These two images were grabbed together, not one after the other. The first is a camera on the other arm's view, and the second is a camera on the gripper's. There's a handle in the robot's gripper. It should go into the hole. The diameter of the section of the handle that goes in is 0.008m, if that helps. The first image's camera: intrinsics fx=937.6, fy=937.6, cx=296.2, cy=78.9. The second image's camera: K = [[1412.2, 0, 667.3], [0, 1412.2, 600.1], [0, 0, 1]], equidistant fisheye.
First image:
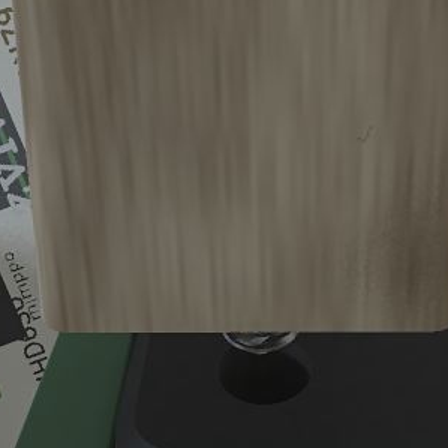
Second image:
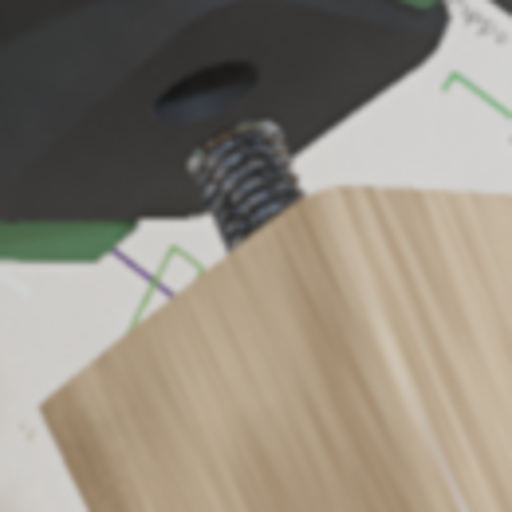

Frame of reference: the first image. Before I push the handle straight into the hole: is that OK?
Yes. It's lined up and straight, so push it straight in.

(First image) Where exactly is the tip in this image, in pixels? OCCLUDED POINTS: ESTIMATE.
[260, 327]

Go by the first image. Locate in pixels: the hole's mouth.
[264, 368]

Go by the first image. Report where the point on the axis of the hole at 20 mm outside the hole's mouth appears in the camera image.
[261, 203]

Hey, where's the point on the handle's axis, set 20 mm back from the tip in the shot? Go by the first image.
[256, 153]

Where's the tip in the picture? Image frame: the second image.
[232, 145]

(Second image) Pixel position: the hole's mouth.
[206, 93]

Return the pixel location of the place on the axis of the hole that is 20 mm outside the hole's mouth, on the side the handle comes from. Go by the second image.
[297, 306]

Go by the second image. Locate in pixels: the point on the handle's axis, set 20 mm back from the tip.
[328, 363]

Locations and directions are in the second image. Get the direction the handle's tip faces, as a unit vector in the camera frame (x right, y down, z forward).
[-0.43, -0.90, -0.04]

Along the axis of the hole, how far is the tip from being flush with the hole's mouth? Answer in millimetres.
5.3 mm

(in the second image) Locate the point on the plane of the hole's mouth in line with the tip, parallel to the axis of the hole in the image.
[209, 91]

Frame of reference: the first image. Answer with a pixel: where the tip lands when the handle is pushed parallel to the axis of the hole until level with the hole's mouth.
[261, 368]

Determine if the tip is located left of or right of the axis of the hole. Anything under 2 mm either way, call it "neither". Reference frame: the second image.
neither

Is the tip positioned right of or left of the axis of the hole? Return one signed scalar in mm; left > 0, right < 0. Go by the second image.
-0.3

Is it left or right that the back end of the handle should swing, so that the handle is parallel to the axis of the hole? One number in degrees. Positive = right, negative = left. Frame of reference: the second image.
-0.2
